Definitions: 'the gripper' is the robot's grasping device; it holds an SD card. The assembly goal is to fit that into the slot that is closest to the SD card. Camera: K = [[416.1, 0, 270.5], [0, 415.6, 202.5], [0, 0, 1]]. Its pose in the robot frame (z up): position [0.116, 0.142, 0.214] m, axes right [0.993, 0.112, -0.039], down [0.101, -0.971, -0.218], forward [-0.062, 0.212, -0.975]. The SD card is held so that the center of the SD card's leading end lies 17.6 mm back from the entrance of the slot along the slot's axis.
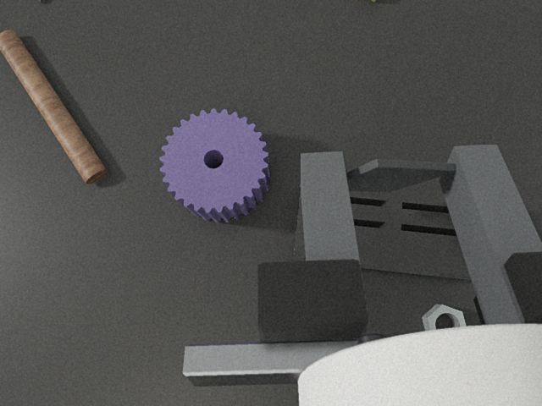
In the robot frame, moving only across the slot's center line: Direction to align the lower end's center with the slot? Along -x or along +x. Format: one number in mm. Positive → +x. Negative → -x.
1
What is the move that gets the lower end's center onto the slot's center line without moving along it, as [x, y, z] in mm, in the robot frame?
[1.4, 0.1, 0.0]
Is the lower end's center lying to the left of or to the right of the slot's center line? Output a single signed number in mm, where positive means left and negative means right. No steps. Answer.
1
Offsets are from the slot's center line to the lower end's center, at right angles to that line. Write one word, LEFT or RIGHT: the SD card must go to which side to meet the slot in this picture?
RIGHT
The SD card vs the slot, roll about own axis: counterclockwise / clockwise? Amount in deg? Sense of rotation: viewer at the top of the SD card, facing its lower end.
counterclockwise, 8.4°
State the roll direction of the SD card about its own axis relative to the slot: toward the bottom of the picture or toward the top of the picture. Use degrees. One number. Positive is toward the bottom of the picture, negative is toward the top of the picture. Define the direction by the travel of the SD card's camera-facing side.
8.4
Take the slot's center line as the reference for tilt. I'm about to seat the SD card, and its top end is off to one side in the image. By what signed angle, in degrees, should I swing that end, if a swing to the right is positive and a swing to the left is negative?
-19.3°
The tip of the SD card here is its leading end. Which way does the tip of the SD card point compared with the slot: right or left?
Left
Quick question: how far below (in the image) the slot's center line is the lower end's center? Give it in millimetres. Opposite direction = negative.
0
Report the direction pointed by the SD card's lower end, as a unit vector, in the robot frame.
[-0.34, 0.03, -0.94]
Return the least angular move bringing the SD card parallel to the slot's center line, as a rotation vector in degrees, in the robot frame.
[-1, -20, 0]
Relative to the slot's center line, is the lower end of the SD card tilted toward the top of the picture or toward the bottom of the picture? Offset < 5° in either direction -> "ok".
ok
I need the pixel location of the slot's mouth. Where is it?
(352, 200)
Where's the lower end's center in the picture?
(356, 188)
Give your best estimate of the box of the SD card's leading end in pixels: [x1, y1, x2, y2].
[322, 183, 389, 192]
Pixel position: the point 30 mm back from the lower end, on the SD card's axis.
(413, 167)
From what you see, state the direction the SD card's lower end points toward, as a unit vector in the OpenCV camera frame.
[-0.29, 0.15, 0.94]
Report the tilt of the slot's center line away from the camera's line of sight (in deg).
15.6°
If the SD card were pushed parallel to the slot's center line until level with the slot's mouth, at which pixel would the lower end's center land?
(348, 200)
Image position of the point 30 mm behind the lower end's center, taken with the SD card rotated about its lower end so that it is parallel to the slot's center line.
(375, 158)
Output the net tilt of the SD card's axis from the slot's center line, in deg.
19.6°
